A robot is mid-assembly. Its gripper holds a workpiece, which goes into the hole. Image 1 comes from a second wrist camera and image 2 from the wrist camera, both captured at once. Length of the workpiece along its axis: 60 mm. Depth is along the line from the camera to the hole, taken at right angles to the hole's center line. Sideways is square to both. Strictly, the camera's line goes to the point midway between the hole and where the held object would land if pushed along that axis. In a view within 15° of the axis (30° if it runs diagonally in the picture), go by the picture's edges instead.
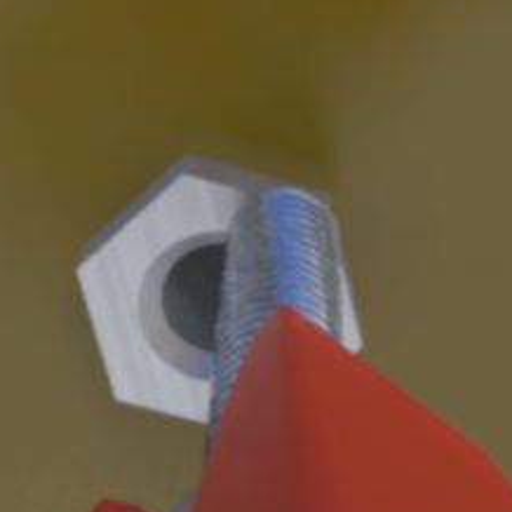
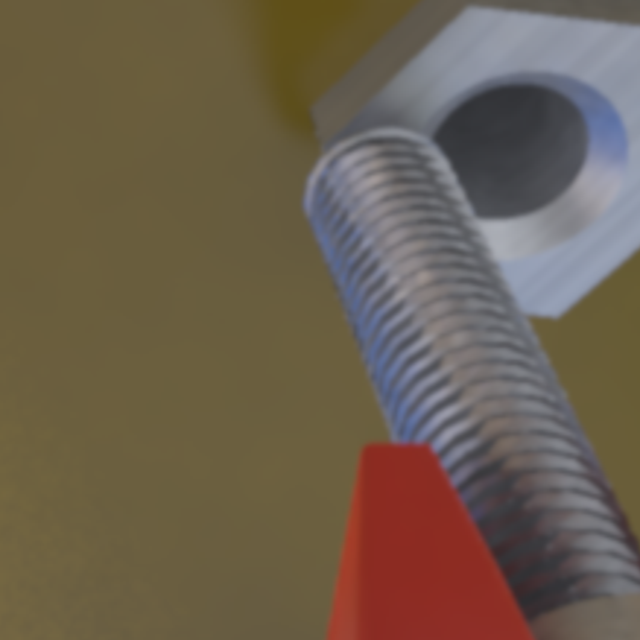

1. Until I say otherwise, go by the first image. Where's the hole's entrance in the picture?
[220, 308]
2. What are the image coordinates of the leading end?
[283, 236]
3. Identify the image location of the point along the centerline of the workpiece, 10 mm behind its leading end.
[281, 287]
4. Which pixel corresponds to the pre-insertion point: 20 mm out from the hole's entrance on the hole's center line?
[209, 417]
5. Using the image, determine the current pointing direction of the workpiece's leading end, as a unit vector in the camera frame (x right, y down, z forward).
[0.00, -0.34, 0.94]
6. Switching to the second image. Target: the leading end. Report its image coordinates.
[376, 187]
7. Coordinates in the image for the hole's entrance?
[515, 168]
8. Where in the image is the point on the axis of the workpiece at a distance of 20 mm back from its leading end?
[452, 360]
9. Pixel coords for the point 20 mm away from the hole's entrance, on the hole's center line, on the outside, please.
[599, 340]
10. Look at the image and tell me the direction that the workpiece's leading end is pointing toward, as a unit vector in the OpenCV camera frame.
[0.00, -0.55, 0.84]
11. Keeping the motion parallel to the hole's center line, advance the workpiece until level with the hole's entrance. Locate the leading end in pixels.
[371, 173]
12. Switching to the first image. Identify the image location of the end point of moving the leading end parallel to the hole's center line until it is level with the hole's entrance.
[283, 228]
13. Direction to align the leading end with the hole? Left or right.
Left
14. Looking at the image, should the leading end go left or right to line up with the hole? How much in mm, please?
Left, 5 mm
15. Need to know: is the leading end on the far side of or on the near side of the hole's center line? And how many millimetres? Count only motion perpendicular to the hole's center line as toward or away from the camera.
Near side, 8 mm
